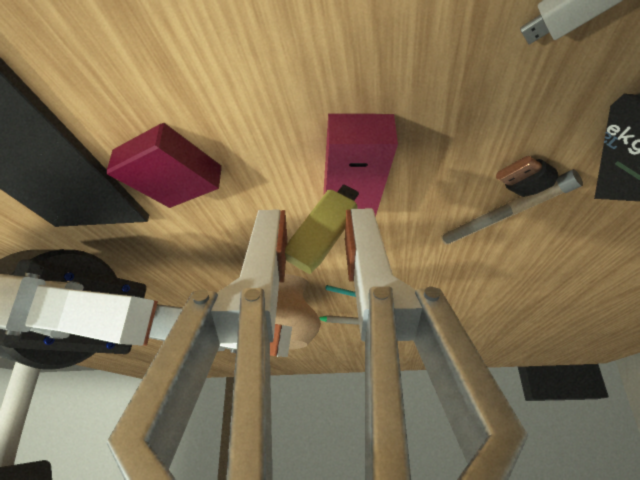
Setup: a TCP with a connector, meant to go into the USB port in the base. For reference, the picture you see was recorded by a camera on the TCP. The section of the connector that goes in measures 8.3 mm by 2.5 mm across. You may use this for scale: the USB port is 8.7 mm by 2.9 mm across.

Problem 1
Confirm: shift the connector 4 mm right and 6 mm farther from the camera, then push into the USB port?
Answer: Not yet. Tilt the connector's rear end 32° right and 7° farther from the camera, pivoting on its tip. Then make that move, and guide it straight in.
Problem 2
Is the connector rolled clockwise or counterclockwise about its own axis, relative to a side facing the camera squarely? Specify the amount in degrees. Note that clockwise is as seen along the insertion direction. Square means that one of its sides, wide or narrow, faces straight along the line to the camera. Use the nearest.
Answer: 16° counterclockwise
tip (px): (351, 189)
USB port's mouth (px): (358, 164)
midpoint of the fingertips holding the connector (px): (315, 225)
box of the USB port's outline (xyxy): [348, 162, 367, 166]
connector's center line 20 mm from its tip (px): (326, 223)
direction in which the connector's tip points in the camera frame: [0.53, -0.74, 0.41]
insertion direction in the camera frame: [-0.01, -0.90, 0.44]
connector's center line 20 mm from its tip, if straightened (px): (353, 231)
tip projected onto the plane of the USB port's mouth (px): (349, 157)
